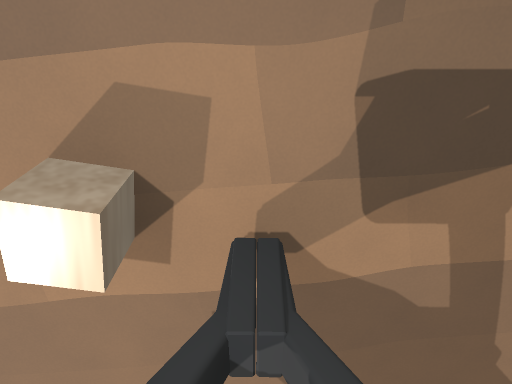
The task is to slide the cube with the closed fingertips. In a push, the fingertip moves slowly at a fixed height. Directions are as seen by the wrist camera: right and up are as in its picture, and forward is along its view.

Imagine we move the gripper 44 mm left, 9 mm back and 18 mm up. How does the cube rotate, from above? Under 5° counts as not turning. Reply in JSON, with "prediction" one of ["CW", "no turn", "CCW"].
{"prediction": "CCW"}

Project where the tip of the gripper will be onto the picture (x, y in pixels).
(91, 197)

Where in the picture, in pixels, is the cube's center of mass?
(74, 222)

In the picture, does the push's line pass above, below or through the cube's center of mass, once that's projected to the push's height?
Above it

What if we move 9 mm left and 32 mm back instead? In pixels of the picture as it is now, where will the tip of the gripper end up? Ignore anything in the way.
(211, 288)
